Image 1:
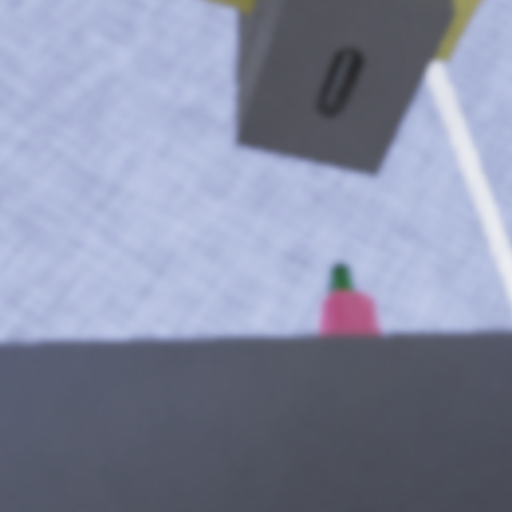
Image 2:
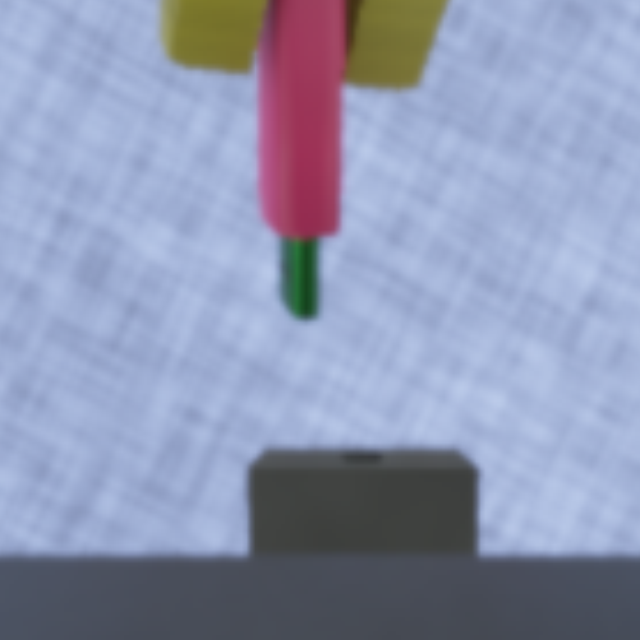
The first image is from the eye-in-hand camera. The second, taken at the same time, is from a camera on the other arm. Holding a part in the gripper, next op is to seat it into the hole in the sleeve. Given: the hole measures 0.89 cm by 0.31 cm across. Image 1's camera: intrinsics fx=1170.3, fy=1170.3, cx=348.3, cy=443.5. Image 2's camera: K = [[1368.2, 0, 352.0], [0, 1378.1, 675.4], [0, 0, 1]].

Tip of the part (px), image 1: (338, 293)
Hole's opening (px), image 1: (339, 83)
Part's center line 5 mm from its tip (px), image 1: (343, 320)
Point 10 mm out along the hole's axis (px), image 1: (343, 154)
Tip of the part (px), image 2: (298, 309)
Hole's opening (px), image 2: (362, 456)
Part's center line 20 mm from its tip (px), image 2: (299, 56)
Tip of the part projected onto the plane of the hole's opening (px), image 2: (299, 442)
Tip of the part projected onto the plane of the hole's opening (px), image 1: (334, 216)
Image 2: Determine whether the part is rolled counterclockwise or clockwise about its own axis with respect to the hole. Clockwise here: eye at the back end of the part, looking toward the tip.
Counterclockwise
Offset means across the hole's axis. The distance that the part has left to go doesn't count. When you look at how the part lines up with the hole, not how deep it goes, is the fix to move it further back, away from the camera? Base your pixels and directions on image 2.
No
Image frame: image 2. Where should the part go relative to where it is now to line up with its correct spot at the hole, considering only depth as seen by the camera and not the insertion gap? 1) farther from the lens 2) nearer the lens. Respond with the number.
2
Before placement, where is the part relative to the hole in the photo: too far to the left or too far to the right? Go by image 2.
It's too far to the left.
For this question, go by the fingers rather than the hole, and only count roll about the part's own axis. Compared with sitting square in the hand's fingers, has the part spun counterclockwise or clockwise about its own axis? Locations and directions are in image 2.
Clockwise
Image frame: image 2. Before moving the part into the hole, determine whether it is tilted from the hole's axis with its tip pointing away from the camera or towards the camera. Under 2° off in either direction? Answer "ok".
Away
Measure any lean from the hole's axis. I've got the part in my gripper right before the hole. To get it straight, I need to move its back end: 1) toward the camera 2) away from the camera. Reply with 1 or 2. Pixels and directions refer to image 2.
2
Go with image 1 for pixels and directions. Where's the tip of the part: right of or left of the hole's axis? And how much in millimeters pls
Left, 1 mm
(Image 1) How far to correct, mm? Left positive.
-1 mm
